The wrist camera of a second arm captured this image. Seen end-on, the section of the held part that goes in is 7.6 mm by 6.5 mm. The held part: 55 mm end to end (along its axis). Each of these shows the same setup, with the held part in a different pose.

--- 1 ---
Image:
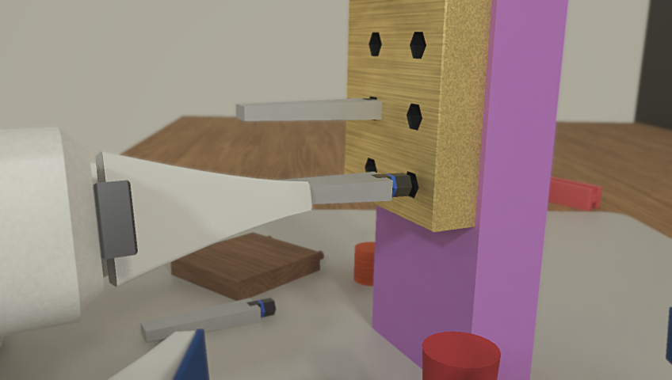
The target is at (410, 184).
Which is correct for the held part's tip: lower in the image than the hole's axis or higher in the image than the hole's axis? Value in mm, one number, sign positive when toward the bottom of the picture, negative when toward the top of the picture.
0

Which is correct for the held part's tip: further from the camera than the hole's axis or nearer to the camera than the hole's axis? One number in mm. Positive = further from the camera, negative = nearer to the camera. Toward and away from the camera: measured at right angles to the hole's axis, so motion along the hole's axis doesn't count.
0

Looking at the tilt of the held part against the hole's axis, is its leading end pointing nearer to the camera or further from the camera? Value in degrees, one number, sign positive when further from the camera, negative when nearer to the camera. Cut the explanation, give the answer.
-2
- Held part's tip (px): (406, 184)
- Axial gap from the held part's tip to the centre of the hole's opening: 2 mm

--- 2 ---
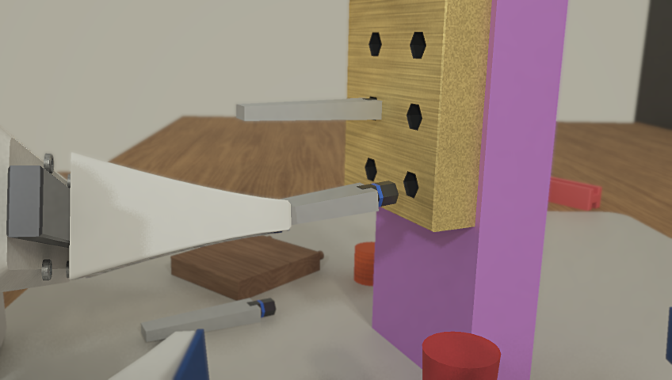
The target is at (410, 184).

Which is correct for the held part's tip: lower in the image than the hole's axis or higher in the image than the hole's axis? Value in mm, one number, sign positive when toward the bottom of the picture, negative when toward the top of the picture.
2

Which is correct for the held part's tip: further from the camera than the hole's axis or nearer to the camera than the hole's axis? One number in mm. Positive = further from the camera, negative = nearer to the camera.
1

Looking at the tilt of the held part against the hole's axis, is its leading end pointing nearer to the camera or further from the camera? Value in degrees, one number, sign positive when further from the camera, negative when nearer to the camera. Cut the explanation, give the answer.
-4
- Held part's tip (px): (393, 191)
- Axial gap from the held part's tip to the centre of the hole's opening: 6 mm

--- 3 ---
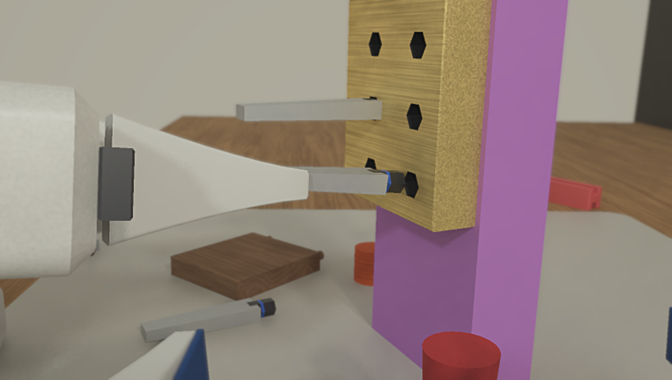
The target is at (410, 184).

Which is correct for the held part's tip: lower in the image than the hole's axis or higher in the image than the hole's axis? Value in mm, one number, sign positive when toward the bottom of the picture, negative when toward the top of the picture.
-1

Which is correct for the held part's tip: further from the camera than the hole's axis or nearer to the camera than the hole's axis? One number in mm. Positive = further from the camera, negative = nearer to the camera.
6

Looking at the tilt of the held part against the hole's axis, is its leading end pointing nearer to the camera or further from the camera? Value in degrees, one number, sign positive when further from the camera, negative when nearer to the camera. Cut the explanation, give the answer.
1
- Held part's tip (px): (399, 181)
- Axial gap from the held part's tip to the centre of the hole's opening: 0 mm

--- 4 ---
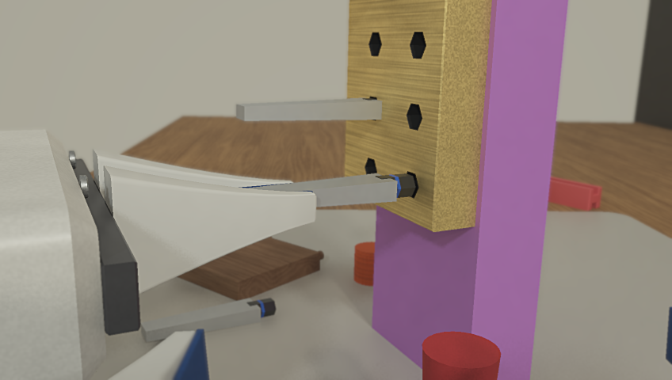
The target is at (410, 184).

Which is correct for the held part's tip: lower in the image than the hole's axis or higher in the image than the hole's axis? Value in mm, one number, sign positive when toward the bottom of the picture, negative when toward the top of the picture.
0

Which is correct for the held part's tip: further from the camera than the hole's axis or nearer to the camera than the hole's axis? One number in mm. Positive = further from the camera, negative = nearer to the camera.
0

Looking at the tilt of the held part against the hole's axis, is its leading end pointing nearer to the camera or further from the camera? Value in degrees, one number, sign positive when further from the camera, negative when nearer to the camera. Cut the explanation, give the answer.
0
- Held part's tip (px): (409, 184)
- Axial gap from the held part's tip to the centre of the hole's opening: 1 mm

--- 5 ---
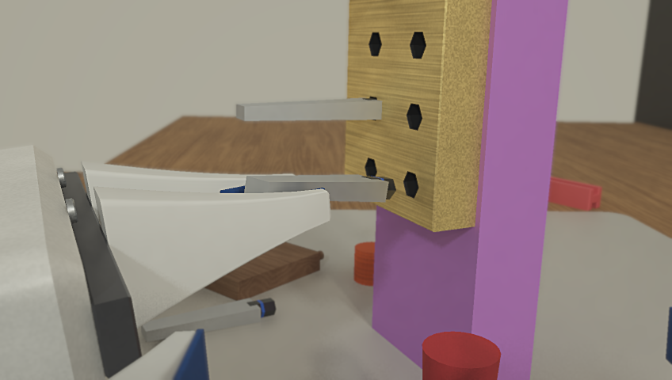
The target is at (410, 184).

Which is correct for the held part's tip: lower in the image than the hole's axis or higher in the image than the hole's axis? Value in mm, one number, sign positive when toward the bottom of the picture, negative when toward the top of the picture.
0

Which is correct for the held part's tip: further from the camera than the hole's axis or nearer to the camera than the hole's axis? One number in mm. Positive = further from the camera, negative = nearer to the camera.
5

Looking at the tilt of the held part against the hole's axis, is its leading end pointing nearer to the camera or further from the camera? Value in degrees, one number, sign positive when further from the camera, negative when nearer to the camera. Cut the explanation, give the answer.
24
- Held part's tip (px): (387, 188)
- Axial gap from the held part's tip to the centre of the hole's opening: 6 mm

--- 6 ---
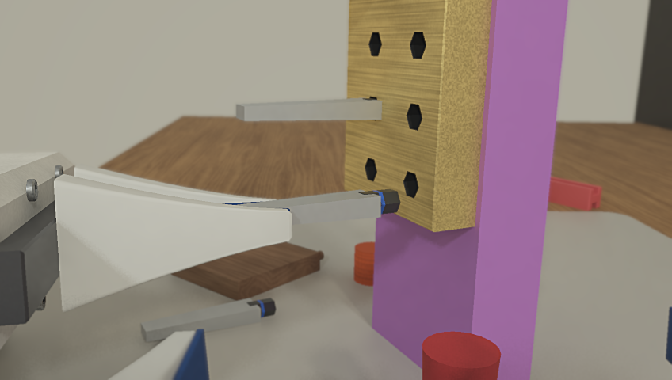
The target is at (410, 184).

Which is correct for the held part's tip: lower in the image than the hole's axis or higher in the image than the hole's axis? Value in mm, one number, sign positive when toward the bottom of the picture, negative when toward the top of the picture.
4

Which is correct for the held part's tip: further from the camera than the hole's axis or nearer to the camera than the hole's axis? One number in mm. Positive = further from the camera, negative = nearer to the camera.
-3

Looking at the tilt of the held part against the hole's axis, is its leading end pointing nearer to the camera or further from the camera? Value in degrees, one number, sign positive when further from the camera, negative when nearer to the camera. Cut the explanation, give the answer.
0
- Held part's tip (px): (394, 200)
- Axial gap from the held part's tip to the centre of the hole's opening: 8 mm

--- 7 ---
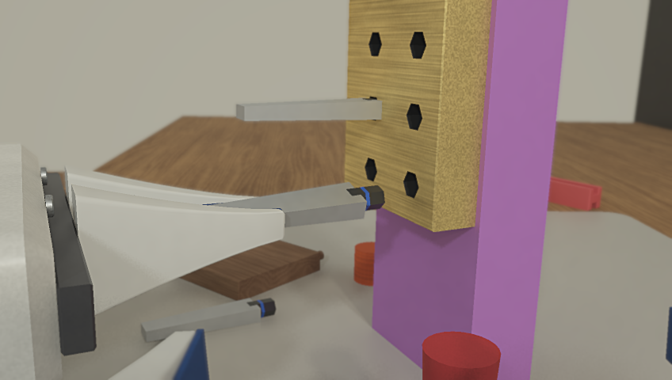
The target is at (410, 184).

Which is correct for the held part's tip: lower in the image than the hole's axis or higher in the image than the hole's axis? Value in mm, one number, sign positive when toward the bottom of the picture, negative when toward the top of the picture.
3

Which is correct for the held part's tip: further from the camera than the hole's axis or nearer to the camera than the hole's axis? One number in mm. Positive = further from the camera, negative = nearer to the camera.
7

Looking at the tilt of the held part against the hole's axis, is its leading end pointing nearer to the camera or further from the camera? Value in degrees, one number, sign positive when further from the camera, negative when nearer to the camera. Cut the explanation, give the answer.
0
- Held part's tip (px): (379, 196)
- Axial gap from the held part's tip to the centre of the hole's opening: 8 mm

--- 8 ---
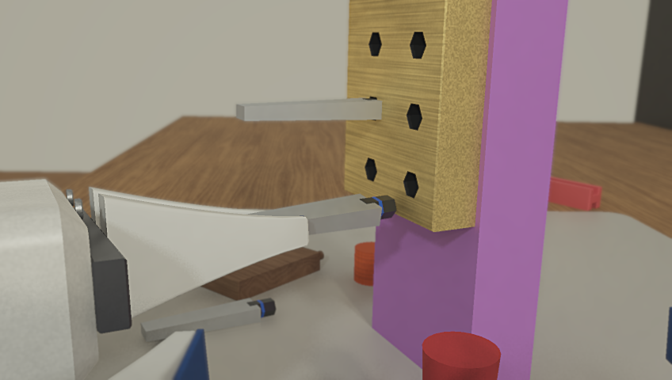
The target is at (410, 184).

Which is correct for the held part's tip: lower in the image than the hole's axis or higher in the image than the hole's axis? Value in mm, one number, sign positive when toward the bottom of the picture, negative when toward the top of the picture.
6

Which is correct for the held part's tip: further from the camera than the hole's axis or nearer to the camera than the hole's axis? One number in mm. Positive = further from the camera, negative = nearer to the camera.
11

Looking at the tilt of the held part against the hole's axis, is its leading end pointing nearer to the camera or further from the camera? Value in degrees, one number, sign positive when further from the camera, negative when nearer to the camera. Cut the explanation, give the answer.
7
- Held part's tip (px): (390, 206)
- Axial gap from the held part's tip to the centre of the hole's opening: 2 mm
